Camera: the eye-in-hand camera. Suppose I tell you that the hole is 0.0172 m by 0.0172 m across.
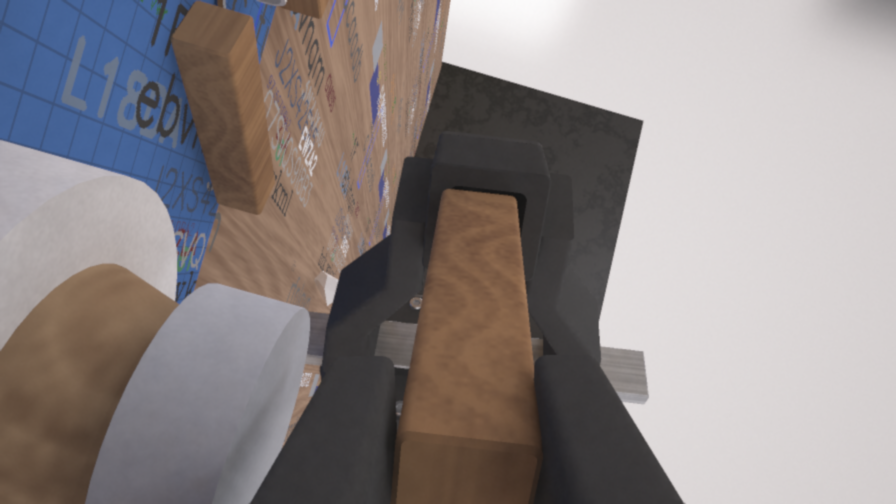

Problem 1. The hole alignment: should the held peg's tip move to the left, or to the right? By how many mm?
Right, 2 mm

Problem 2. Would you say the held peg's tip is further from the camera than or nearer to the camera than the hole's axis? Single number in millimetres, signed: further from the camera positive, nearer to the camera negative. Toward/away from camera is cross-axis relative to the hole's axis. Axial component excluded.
0

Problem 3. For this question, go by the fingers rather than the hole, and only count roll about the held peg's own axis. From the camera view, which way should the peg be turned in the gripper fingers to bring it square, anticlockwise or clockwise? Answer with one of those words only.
anticlockwise

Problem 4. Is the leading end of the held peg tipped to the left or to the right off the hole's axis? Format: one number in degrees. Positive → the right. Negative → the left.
0.0
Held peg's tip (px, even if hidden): (475, 225)
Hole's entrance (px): (484, 224)
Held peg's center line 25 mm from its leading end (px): (473, 278)
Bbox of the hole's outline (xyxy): [442, 184, 528, 262]
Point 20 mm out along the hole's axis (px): (483, 265)
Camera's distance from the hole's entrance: 14.4 cm
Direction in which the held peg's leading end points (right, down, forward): [0.06, -0.44, 0.90]
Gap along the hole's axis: 0 mm
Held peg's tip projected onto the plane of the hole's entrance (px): (475, 225)
